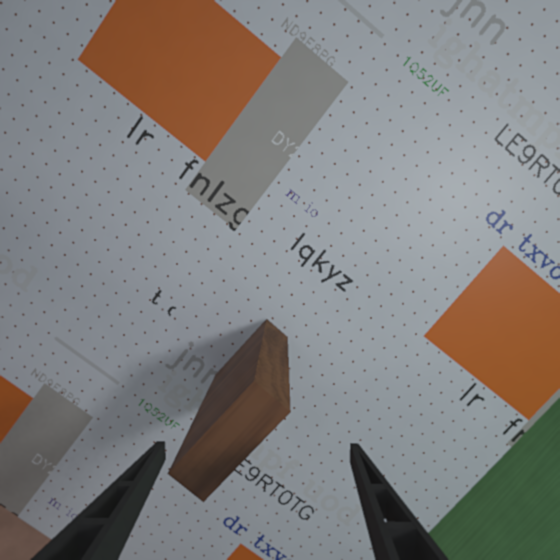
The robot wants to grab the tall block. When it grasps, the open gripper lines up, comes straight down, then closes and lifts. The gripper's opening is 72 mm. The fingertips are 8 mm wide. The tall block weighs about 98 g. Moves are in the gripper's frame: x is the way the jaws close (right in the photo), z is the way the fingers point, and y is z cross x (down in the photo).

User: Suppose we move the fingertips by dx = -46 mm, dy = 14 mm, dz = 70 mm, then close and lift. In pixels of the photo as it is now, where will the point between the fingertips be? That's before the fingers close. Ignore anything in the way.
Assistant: (189, 397)

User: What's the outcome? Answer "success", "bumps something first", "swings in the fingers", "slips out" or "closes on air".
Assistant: bumps something first

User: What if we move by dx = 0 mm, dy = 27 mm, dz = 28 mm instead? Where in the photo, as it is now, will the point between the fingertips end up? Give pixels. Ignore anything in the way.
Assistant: (262, 465)

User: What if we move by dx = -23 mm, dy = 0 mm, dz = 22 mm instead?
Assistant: (209, 420)

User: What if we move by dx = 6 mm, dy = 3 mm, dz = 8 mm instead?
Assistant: (272, 446)

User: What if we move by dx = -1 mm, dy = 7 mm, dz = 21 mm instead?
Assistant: (258, 436)
